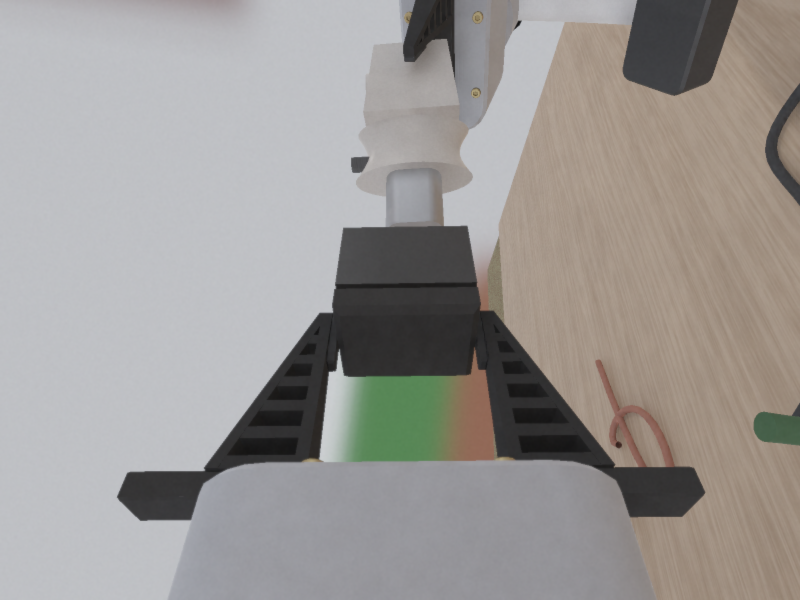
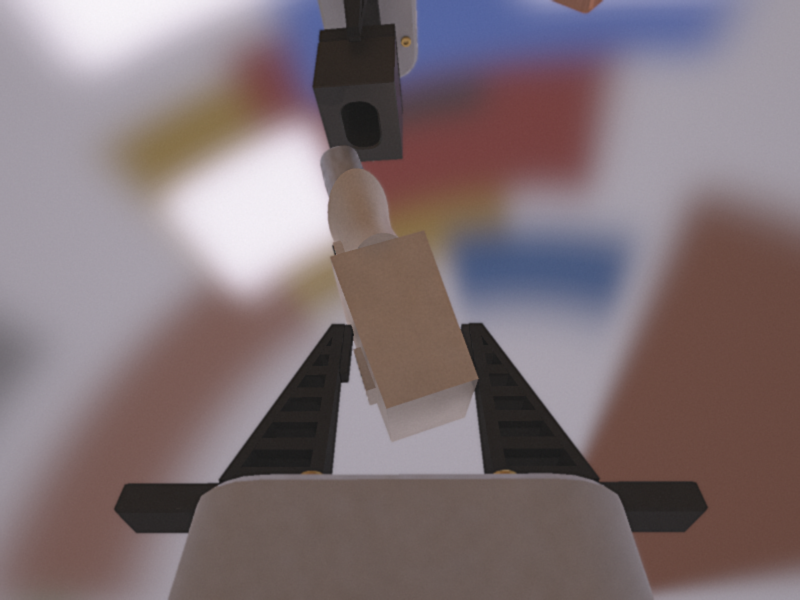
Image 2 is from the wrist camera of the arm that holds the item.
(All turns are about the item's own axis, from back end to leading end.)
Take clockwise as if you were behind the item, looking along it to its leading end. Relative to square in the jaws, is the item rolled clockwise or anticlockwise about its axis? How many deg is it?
Anticlockwise, 0.2°

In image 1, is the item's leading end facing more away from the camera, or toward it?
Toward
